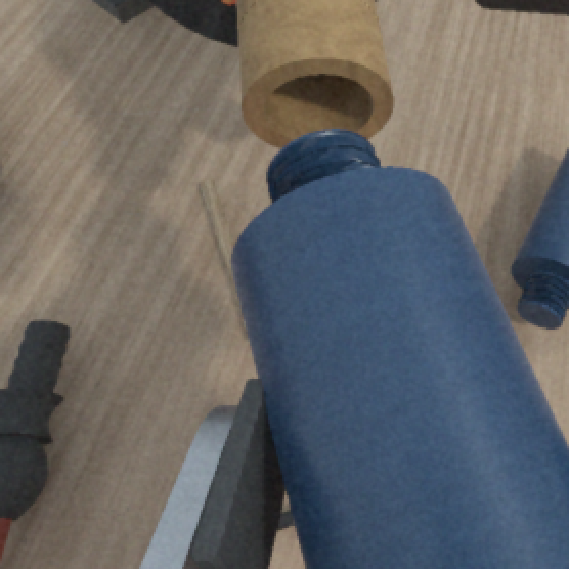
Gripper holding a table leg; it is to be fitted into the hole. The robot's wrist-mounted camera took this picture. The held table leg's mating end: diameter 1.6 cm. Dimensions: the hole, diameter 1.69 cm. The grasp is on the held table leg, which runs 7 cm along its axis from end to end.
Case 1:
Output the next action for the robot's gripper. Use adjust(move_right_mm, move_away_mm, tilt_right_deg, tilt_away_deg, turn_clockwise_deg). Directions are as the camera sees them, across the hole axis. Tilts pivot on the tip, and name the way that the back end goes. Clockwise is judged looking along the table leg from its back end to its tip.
adjust(0.8, 3.8, -10, 7, 0)
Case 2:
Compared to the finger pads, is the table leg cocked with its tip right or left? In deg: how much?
left, 22°
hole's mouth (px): (320, 111)
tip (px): (320, 166)
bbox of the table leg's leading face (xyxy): [268, 129, 370, 199]
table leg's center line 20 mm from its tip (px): (364, 288)
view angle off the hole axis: 52°
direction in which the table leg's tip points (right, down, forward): [-0.35, -0.79, 0.50]
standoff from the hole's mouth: 12.6 mm
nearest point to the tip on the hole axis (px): (328, 180)
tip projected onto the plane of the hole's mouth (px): (312, 95)
